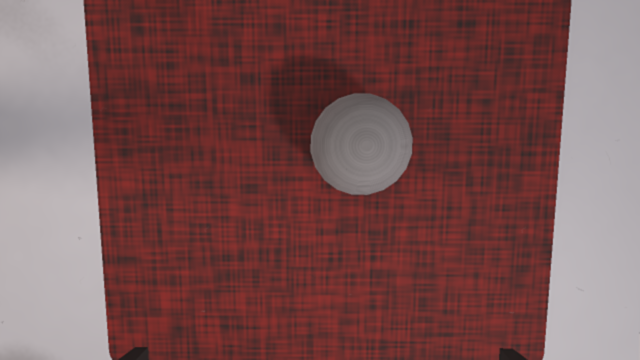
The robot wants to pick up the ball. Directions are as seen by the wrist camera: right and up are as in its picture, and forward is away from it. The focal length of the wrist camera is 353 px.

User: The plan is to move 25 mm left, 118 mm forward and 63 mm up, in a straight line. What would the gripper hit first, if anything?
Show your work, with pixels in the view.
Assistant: Path of the gripper's tip: (323, 357) to (279, 152)
Height above the table: 166 mm to 42 mm
After 116 mm, a finger hits the ball at (368, 161).
Answer: The ball
